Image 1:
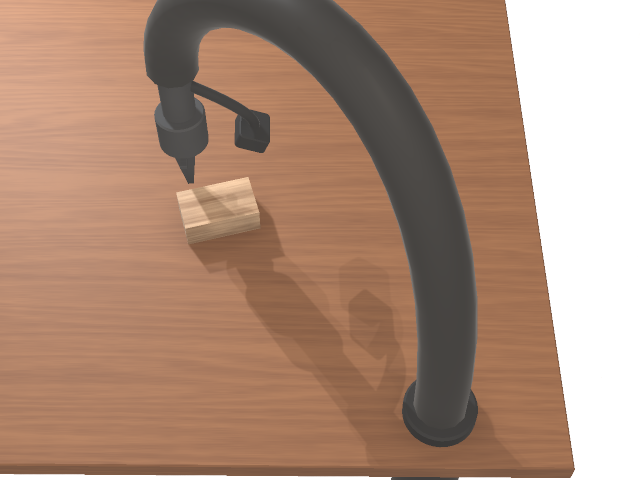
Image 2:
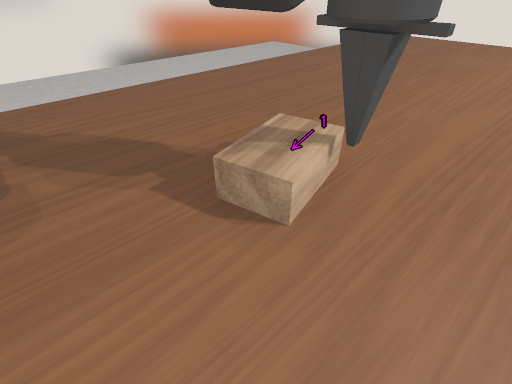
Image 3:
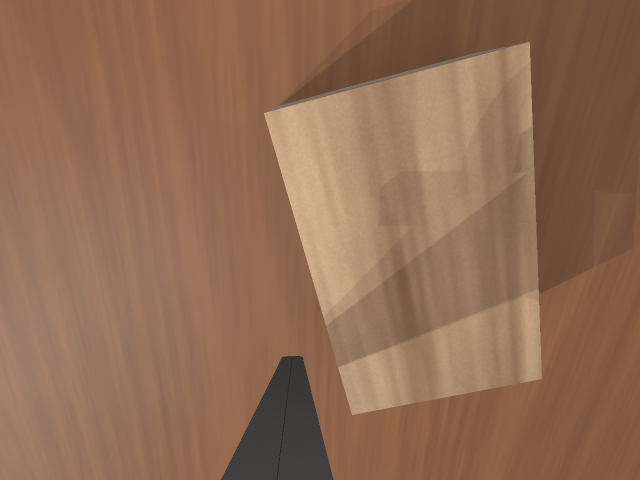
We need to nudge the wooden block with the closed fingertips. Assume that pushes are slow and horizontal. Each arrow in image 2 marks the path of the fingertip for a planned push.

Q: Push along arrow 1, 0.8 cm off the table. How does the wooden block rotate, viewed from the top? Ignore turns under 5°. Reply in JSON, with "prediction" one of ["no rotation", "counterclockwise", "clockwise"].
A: {"prediction": "no rotation"}

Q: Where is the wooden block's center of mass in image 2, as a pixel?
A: (283, 160)
